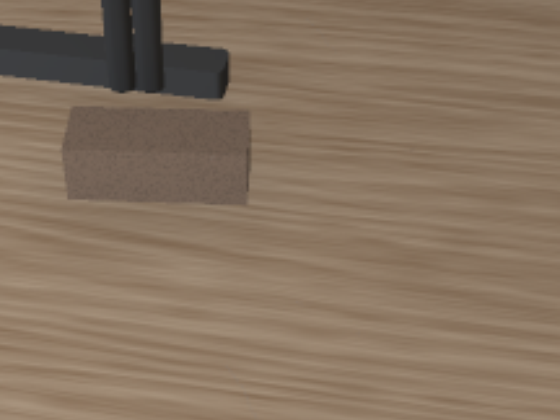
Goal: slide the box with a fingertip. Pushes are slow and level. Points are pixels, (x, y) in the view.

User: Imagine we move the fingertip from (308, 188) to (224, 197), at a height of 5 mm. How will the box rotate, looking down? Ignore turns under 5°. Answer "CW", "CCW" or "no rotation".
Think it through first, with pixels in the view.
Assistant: In the view, it goes mostly left.
The center of mass is at (158, 155). Projected to the push's height, it's at (159, 170).
The push's line passes below the center of mass.
Pushing left, below the center of mass, turns it clockwise.
Answer: CW
